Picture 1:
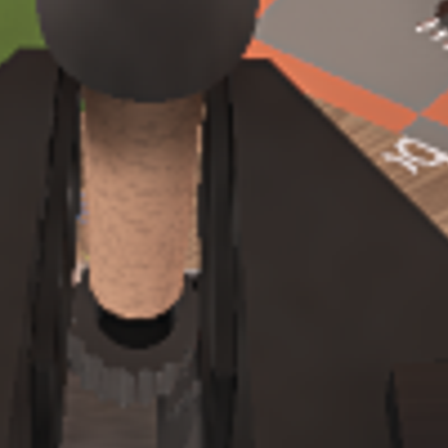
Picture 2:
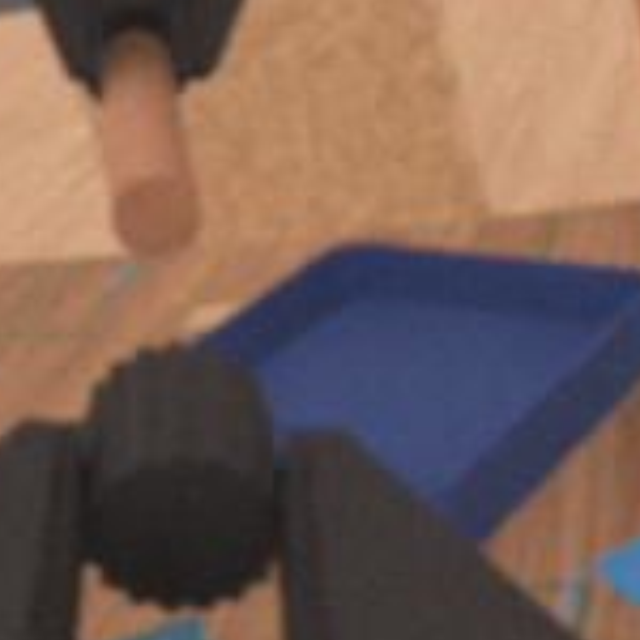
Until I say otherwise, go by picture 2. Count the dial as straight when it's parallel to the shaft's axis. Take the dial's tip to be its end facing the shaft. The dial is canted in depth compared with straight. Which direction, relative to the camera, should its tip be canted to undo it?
Away from the camera
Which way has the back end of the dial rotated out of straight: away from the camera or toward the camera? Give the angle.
Away from the camera, 3°
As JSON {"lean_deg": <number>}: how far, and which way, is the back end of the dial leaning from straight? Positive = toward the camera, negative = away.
{"lean_deg": -3}
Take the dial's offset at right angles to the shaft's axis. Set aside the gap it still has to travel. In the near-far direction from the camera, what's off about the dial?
It's too far from the camera.
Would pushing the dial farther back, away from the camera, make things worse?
Yes
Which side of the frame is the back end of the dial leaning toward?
Left
